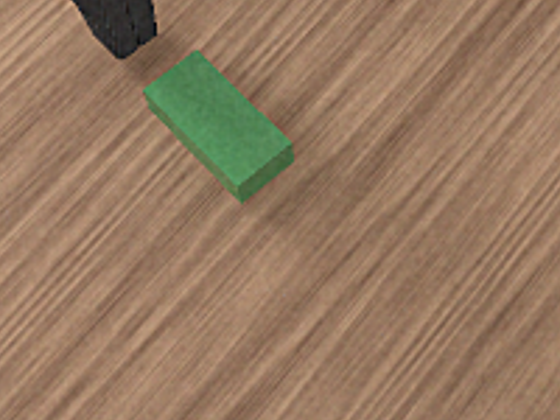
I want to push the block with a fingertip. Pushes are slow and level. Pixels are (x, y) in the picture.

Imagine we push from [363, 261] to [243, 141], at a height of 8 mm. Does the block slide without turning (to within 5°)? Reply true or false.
true
